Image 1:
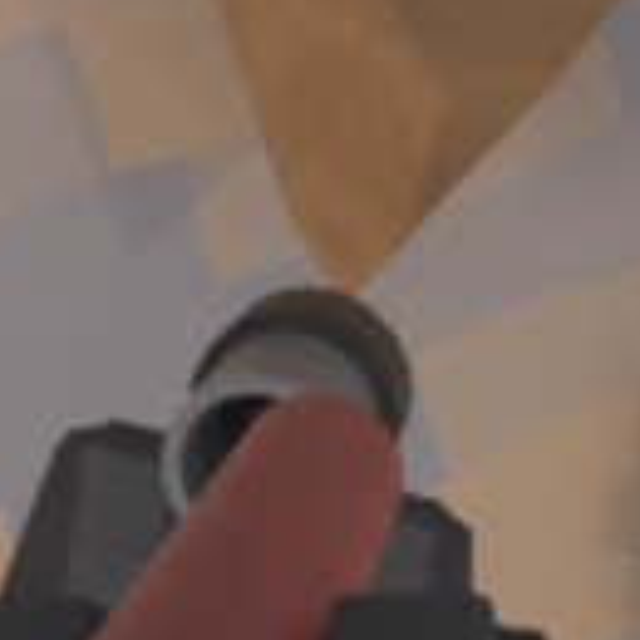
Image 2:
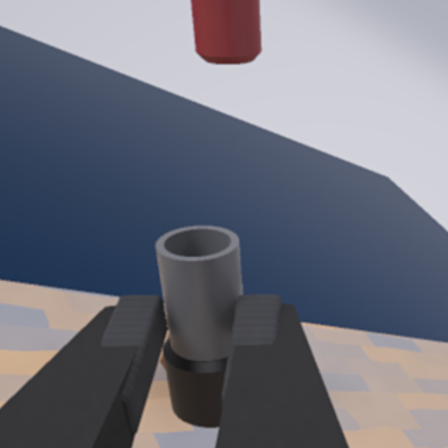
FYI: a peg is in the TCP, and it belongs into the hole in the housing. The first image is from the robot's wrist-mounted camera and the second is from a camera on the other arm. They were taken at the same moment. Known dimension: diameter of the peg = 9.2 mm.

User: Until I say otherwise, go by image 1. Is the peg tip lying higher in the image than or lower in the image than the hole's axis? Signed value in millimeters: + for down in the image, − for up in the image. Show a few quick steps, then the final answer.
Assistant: Tip at [323, 469], hole at [257, 470]
Gap along the axis ≈ 24.6 mm
Pushed straight in, it lands at [367, 391]
Its miss has a component of 78.2 px up in the image
Scale that way ≈ 14.96 px/mm
Offset = 78.2 / 14.96 = 5.2 mm
Final answer: -5.2
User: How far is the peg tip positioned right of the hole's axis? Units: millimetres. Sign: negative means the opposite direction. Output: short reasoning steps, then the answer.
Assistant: Tip at [323, 469], hole at [257, 470]
Gap along the axis ≈ 24.6 mm
Pushed straight in, it lands at [367, 391]
Its miss has a component of 115.0 px right
Scale that way ≈ 15.1 px/mm
Offset = 115.0 / 15.1 = 7.6 mm
Final answer: 7.6
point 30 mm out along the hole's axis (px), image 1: [179, 586]
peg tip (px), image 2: [229, 60]
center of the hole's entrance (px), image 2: [197, 242]
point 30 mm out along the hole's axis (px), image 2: [173, 23]
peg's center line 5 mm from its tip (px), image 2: [226, 20]
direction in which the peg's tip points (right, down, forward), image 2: [-0.01, 0.82, 0.57]
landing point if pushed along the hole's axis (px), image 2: [240, 224]
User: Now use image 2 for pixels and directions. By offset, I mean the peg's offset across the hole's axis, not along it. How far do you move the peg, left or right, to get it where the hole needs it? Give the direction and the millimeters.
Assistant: 7.0 mm left
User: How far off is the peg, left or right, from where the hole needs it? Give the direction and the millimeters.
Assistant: 7.0 mm right
